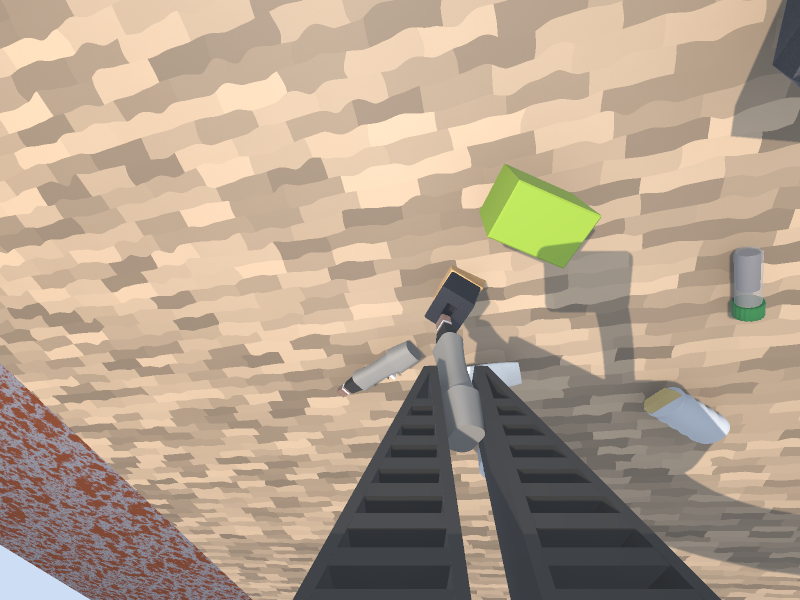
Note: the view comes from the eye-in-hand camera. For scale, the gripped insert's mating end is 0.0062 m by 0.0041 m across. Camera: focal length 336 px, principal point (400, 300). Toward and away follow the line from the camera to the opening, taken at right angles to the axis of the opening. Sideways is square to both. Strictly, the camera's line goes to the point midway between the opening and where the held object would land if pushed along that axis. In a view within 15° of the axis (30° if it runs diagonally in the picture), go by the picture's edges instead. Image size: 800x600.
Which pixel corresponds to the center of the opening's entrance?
(448, 311)
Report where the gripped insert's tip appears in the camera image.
(442, 319)
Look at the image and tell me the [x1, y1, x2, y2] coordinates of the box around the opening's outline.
[440, 303, 456, 319]
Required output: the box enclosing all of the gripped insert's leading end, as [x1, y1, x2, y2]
[435, 313, 450, 326]
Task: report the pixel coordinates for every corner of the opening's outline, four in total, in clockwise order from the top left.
(447, 303), (456, 308), (449, 319), (440, 314)
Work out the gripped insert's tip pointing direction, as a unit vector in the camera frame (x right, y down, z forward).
[0.00, -0.53, 0.85]
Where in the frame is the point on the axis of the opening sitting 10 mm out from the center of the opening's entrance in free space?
(443, 321)
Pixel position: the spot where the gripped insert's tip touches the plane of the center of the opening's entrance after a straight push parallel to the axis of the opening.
(444, 317)
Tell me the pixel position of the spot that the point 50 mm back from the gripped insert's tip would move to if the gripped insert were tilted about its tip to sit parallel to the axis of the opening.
(407, 387)
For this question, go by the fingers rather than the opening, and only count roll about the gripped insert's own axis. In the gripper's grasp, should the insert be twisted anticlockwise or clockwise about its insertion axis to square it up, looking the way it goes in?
Anticlockwise
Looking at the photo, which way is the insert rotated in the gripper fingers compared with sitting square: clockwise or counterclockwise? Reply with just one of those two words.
clockwise
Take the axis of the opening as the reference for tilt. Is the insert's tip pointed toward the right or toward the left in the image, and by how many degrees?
Toward the left, 21°
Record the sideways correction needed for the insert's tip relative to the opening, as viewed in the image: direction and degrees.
Right, 21°
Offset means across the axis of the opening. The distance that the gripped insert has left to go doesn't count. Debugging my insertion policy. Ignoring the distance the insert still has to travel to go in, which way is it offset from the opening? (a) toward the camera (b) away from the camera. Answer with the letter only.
b
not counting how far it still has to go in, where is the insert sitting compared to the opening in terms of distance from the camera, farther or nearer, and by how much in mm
farther, 4.0 mm
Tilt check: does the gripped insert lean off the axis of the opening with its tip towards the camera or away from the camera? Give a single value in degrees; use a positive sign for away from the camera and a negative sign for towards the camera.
0
